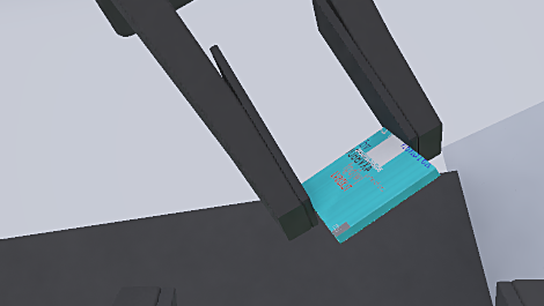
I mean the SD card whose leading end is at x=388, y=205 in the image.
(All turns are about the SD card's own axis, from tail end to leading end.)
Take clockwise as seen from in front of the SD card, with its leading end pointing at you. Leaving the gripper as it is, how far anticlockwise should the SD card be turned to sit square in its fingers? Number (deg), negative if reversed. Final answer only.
-5

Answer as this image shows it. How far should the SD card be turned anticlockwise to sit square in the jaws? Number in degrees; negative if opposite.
-5

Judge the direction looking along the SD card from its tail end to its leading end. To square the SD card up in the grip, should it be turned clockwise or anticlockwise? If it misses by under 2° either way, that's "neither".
Anticlockwise

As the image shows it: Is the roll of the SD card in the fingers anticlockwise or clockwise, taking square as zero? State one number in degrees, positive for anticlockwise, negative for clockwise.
5
